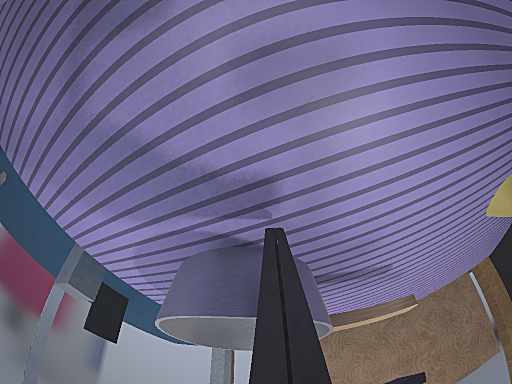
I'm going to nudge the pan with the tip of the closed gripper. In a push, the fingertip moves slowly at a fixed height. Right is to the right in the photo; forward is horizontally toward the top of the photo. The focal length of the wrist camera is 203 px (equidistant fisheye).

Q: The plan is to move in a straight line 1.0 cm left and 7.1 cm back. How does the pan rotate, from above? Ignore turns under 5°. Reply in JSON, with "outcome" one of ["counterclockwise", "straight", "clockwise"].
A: {"outcome": "straight"}

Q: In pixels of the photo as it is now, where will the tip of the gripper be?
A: [257, 280]

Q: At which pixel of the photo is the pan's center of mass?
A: [250, 304]

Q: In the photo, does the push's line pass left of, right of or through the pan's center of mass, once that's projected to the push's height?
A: Through it

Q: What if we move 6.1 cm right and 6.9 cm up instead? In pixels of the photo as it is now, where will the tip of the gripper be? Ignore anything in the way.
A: [392, 316]
